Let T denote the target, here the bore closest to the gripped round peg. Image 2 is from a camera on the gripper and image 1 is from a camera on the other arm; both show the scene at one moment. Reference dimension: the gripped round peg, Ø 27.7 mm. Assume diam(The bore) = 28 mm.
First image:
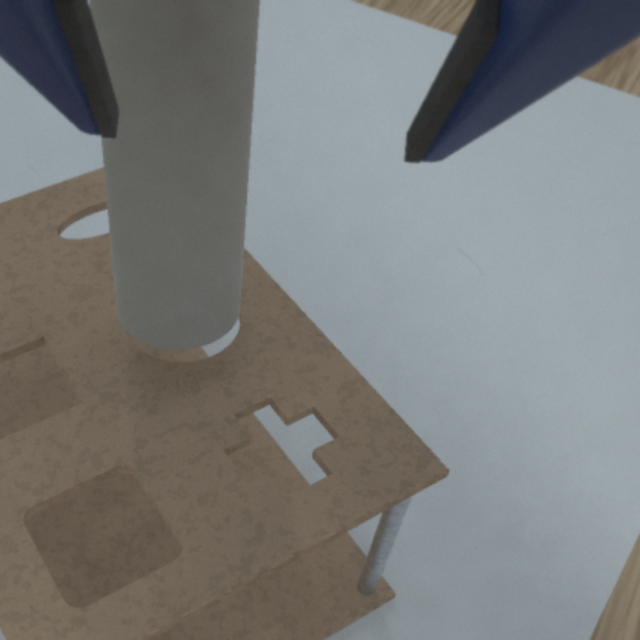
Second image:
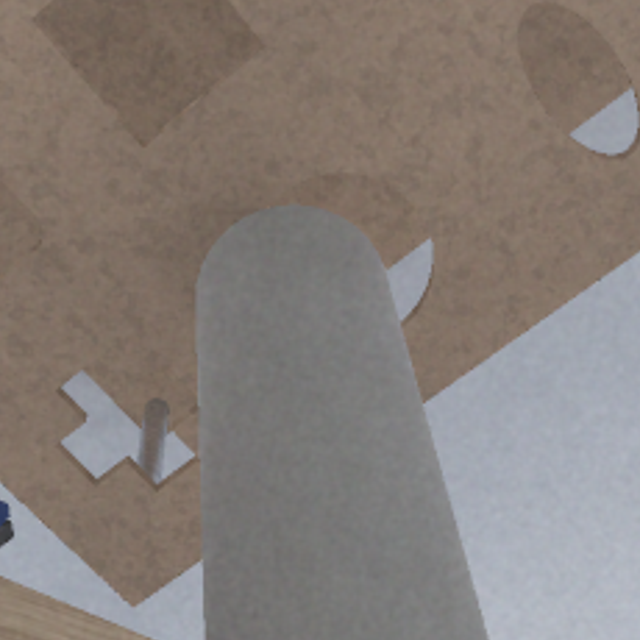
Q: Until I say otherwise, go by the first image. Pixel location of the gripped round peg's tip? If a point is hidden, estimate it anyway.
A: (178,312)
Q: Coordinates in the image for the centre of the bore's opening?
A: (182,317)
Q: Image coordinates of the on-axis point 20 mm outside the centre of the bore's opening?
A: (181,254)
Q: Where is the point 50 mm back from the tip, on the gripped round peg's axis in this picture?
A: (176,106)
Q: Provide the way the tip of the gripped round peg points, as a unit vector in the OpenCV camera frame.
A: [-0.01, 0.65, 0.76]
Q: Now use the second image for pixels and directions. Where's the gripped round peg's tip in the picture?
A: (291,293)
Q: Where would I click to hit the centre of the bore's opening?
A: (340,265)
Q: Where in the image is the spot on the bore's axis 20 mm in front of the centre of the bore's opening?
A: (345,320)
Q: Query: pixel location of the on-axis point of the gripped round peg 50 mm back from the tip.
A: (317,462)
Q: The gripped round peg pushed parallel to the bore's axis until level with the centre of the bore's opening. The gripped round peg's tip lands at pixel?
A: (291,267)
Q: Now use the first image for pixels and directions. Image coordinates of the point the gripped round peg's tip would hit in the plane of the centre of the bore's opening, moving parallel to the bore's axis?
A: (179,340)
